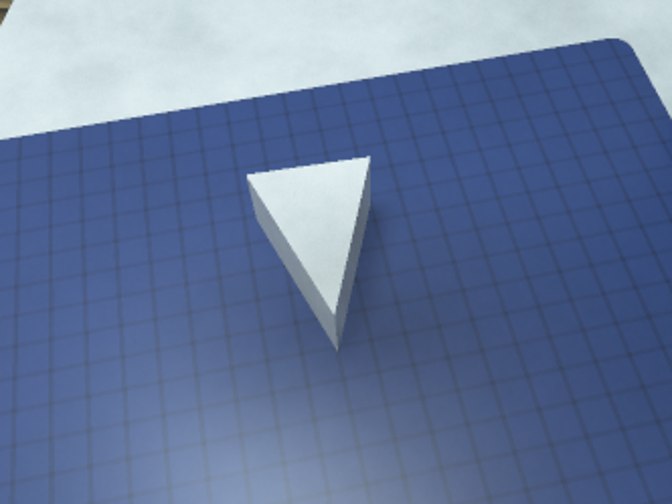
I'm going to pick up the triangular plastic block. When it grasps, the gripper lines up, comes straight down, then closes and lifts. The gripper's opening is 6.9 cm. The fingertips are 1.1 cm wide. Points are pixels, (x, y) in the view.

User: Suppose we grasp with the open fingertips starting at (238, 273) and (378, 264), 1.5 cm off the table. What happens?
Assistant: It's held firmly, and lifts cleanly.
